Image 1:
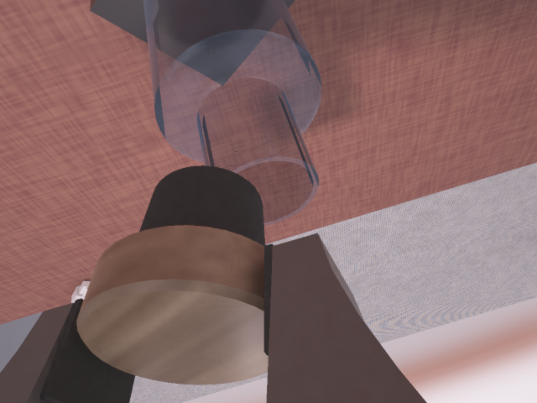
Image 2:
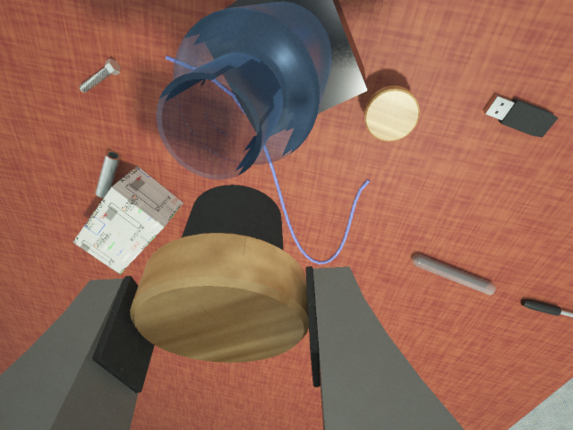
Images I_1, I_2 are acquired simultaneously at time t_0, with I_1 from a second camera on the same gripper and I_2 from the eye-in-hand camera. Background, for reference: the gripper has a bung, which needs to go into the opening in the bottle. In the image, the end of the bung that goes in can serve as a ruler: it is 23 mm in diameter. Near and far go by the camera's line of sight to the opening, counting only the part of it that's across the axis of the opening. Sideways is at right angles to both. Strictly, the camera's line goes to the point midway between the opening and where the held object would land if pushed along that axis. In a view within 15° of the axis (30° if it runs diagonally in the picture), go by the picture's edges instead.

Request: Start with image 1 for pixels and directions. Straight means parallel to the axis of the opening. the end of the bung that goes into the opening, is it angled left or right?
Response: right
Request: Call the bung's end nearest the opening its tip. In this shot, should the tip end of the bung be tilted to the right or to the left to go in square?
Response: It should be tilted to the left.
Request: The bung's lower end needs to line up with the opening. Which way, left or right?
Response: right
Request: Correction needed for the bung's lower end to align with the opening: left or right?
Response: right
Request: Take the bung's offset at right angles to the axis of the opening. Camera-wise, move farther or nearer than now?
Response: Farther
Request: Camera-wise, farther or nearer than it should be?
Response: Nearer
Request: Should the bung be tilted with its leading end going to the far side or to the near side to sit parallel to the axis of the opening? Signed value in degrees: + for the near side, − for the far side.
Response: 9.0
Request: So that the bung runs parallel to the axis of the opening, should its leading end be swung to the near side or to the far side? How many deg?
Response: near side, 9.0 degrees
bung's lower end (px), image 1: [208, 207]
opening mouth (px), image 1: [266, 195]
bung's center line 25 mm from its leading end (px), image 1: [191, 325]
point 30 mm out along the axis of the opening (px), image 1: [300, 310]
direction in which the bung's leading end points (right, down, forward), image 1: [0.00, -0.71, 0.70]
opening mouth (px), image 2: [208, 130]
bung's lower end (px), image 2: [237, 218]
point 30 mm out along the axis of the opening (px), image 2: [145, 192]
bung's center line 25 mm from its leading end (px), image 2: [223, 313]
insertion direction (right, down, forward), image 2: [0.17, -0.55, 0.82]
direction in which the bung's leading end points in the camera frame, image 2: [0.00, -0.71, 0.70]
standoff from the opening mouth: 10.6 mm
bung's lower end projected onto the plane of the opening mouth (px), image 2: [248, 196]
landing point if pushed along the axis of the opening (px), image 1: [200, 167]
